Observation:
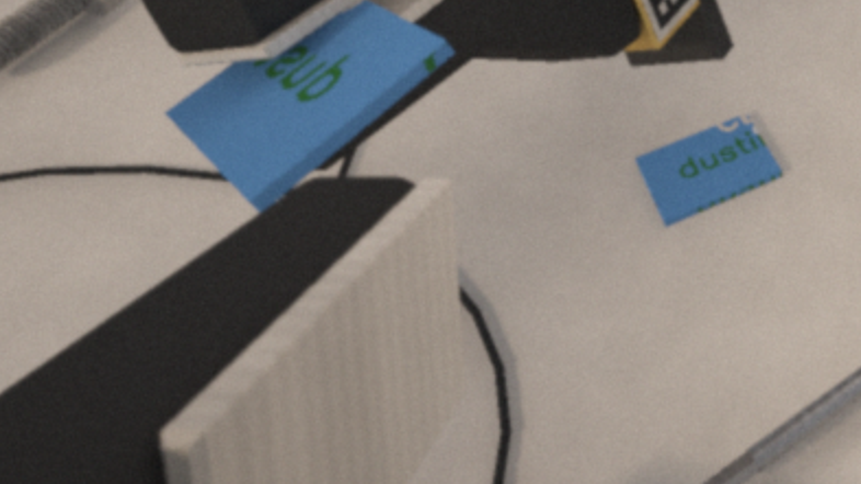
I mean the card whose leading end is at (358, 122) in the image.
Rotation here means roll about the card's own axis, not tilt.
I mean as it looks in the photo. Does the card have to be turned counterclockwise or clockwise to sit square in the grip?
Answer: Clockwise
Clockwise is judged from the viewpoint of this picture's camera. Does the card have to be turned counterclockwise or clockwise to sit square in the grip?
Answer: Clockwise
